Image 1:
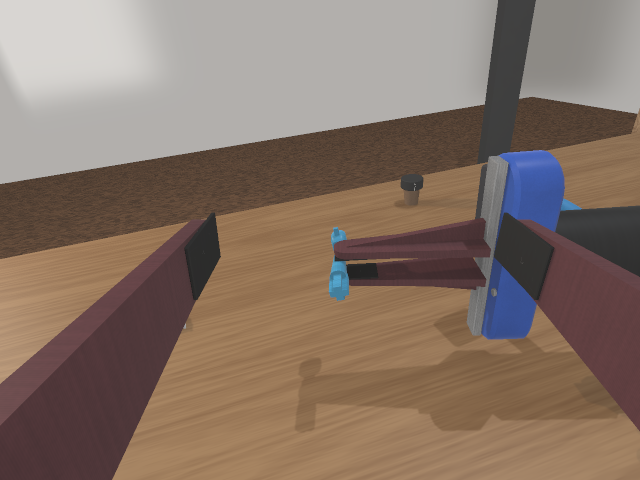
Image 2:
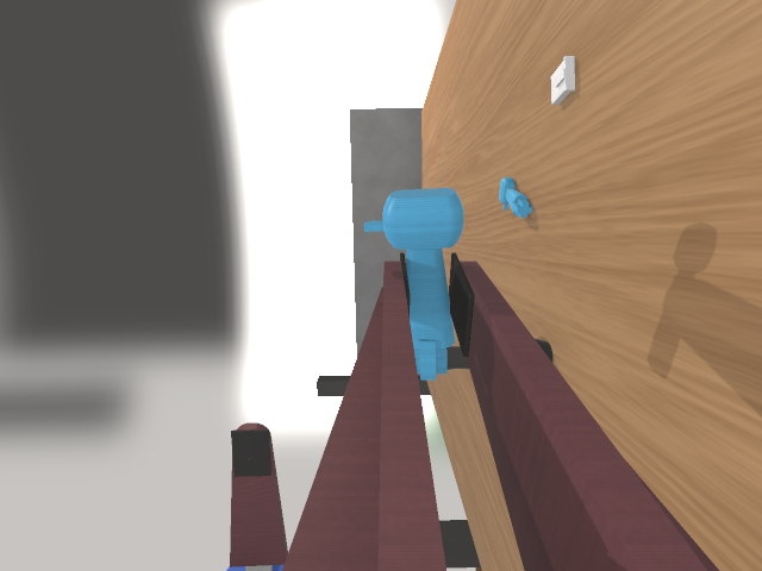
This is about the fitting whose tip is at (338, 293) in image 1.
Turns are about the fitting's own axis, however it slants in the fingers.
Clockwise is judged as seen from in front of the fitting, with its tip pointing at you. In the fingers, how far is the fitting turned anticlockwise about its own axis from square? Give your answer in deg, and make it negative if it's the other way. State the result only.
8

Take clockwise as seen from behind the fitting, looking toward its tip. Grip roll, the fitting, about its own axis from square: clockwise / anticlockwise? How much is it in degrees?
8° clockwise

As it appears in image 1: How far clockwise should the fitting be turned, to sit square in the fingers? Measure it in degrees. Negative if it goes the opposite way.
8

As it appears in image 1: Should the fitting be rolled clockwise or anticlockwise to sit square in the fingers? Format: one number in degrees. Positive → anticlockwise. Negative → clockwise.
-8
